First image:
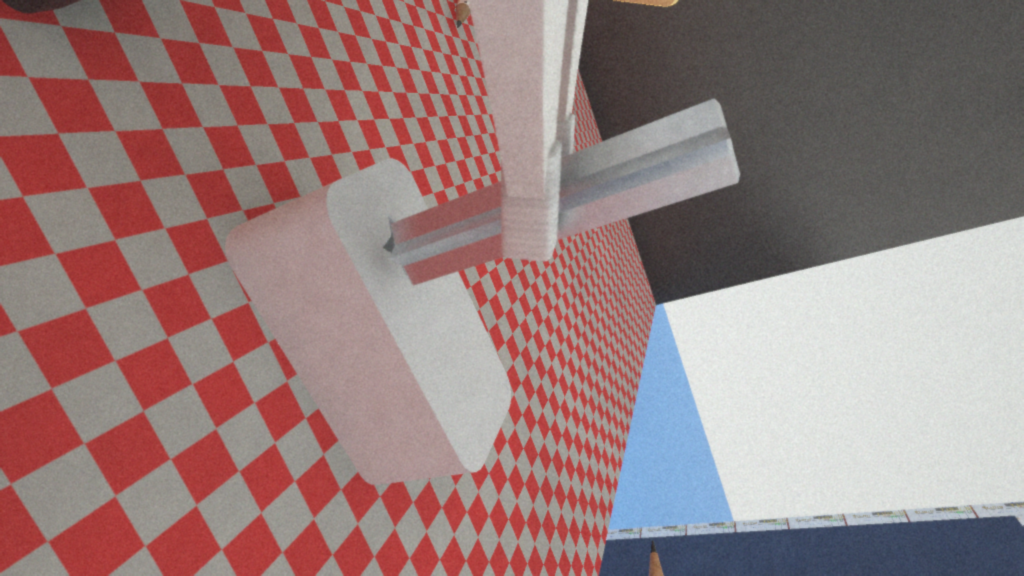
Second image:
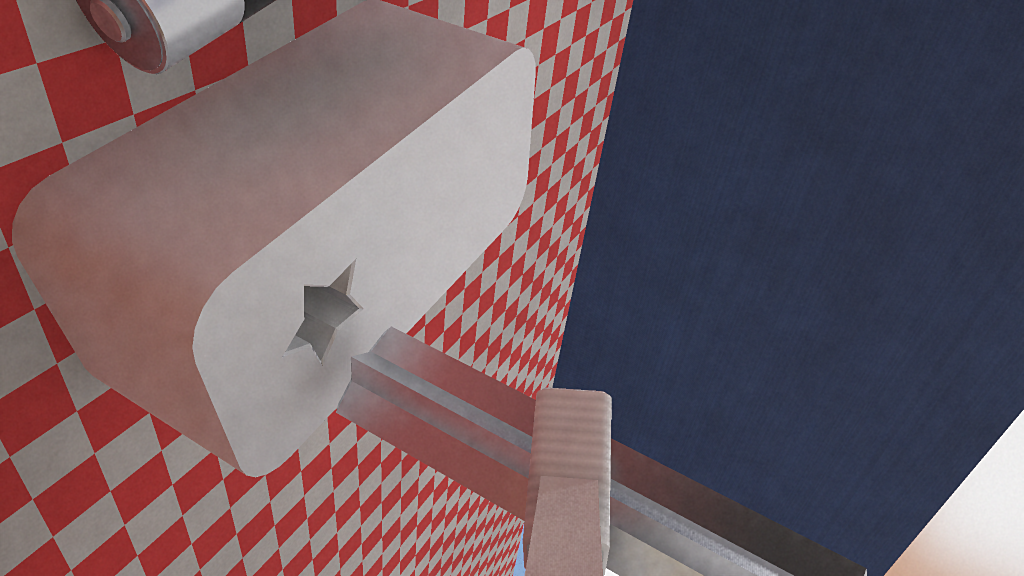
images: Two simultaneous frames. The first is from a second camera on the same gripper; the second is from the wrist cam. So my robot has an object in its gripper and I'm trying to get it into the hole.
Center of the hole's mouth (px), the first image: (404, 245)
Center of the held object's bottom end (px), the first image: (405, 254)
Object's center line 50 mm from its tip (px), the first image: (627, 176)
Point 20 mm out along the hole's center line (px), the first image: (475, 219)
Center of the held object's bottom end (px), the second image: (366, 371)
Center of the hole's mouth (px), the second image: (327, 315)
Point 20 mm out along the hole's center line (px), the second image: (449, 379)
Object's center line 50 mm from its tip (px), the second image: (696, 551)
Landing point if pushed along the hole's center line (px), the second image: (337, 355)
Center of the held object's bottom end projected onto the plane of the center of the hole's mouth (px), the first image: (386, 260)

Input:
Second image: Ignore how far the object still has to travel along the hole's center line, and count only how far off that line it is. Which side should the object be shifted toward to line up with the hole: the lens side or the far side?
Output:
the lens side

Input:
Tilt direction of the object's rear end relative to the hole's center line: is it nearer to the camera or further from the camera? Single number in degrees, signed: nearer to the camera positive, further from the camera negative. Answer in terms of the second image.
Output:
0

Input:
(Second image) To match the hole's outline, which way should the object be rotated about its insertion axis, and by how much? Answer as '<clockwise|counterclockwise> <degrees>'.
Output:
clockwise 5

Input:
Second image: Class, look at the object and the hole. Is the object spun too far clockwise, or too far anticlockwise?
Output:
anticlockwise

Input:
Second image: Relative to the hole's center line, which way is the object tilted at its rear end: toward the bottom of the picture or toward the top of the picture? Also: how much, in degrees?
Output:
0 deg
